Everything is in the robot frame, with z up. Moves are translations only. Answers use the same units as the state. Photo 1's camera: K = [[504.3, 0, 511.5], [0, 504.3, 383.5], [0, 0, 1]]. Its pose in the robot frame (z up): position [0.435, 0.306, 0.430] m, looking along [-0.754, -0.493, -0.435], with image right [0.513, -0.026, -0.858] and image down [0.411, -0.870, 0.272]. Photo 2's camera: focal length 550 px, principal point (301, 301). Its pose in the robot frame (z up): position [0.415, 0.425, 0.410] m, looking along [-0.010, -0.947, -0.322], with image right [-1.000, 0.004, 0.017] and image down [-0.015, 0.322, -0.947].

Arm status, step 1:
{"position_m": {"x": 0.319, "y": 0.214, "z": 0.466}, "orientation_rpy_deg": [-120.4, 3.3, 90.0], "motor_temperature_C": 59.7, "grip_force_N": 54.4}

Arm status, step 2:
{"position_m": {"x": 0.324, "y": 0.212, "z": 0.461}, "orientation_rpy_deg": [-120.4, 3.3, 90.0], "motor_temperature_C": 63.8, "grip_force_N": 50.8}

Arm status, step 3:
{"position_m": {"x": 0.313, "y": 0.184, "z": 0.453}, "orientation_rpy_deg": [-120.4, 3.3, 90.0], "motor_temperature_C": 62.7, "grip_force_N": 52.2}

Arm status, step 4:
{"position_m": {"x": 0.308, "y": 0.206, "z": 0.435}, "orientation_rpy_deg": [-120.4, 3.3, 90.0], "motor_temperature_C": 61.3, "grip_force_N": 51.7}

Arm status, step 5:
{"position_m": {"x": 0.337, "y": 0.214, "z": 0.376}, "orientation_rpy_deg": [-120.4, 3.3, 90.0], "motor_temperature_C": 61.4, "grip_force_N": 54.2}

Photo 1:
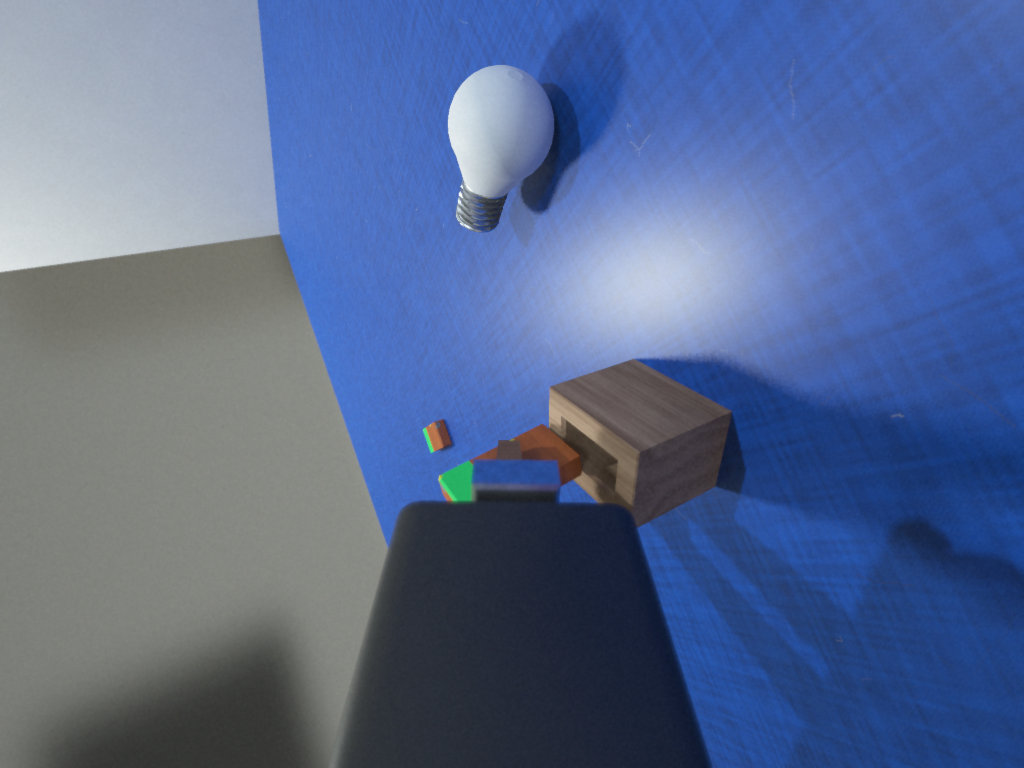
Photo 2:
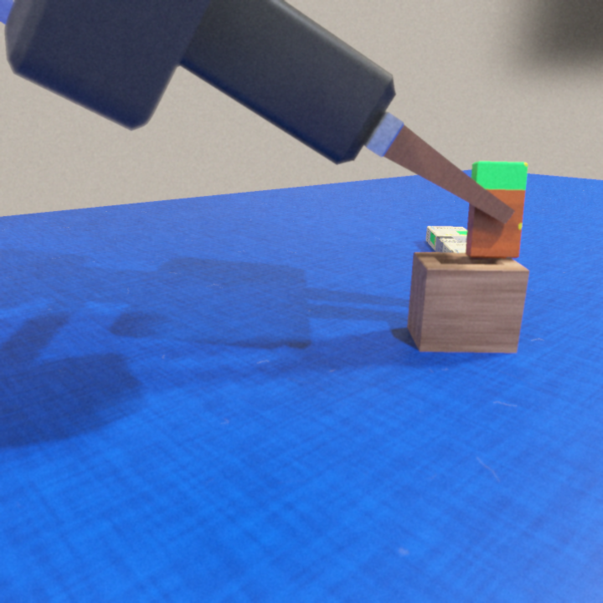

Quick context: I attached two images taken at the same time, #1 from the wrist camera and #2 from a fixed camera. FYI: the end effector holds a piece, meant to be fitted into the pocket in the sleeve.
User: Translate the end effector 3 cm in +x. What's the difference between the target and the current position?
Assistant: {"x": 0.030, "y": 0.000, "z": 0.000}
